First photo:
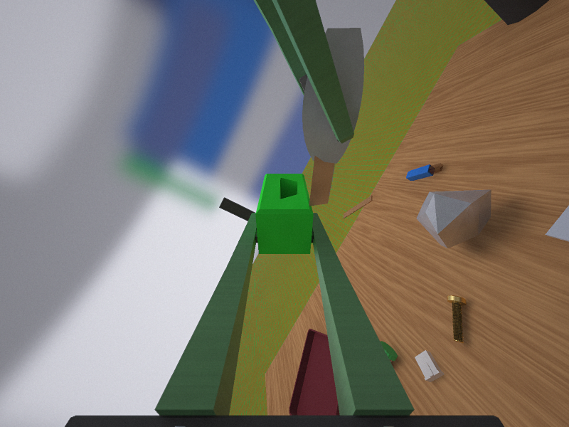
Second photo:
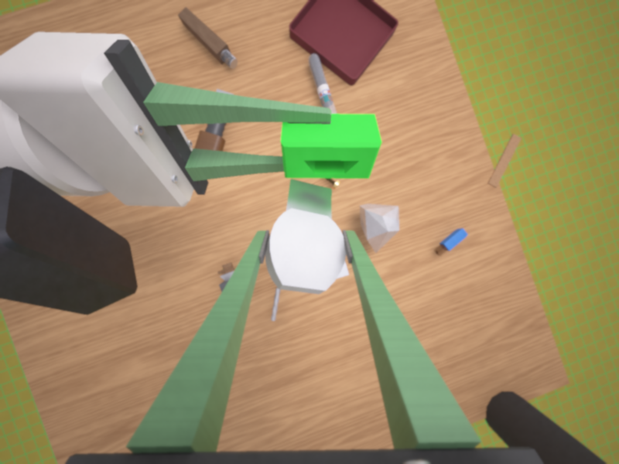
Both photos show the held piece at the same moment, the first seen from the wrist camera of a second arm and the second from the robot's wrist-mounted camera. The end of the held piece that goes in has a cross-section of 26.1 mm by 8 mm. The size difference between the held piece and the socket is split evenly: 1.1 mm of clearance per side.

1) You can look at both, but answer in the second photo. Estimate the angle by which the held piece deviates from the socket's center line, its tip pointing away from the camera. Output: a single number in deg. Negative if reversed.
-1
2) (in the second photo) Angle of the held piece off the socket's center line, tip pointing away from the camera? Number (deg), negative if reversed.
-1
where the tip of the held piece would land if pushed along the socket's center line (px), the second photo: (309, 186)
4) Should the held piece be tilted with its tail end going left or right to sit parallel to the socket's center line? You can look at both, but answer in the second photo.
right
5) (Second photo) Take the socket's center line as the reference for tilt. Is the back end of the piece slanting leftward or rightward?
It slants leftward.
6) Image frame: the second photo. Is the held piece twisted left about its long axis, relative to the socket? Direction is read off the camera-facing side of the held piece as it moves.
no
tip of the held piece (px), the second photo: (309, 187)
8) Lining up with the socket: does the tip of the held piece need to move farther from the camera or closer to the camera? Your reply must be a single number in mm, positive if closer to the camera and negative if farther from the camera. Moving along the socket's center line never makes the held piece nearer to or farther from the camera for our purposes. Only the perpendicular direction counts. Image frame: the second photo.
15.2
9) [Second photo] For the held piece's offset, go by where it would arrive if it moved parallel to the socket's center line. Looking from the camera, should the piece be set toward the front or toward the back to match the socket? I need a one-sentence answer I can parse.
It should be set toward the front.
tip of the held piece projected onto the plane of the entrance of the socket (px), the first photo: (321, 196)
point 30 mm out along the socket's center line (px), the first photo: (289, 130)
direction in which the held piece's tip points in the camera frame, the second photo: [0.06, -0.88, 0.48]
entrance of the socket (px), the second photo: (330, 167)
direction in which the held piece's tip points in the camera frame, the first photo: [-0.03, 0.84, 0.55]
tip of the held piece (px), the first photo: (321, 195)
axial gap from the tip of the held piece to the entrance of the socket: 0.7 mm
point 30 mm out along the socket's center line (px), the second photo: (333, 212)
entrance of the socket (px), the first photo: (289, 187)
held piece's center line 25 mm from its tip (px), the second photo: (307, 222)
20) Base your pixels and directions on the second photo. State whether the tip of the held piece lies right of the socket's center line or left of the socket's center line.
left
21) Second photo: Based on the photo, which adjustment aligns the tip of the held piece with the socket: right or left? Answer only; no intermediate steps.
right
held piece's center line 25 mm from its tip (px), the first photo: (328, 145)
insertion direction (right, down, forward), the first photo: [0.00, 0.87, 0.49]
